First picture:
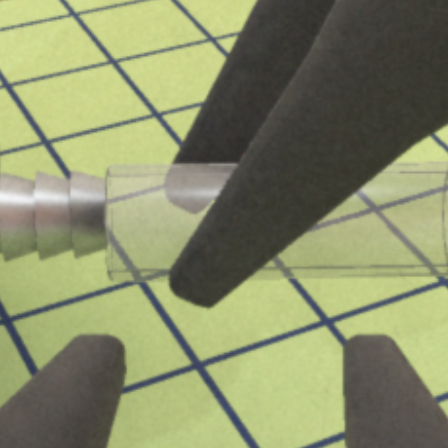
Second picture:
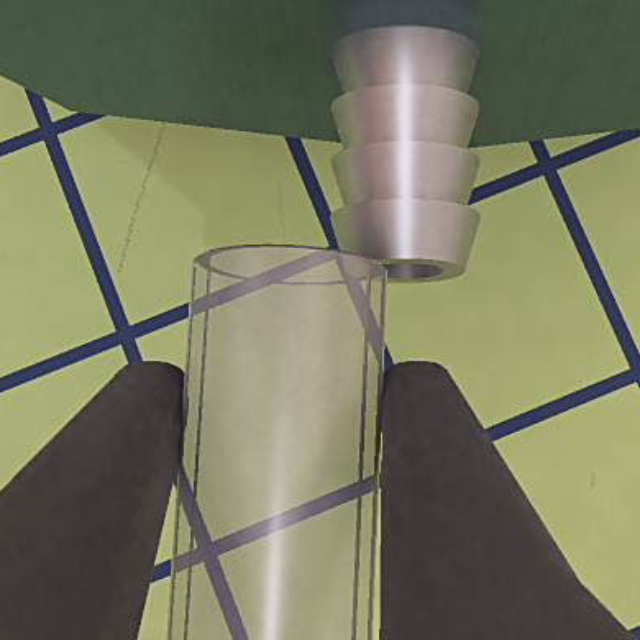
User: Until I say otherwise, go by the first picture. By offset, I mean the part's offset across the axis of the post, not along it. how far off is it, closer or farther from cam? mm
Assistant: closer, 12.4 mm
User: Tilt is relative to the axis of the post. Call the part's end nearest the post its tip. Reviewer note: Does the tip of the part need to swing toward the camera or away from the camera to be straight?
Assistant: The tip needs to swing 2° toward the camera.
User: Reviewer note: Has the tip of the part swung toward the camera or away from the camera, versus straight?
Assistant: The tip has swung 2° away from the camera.
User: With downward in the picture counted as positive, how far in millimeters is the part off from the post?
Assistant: +1.6 mm
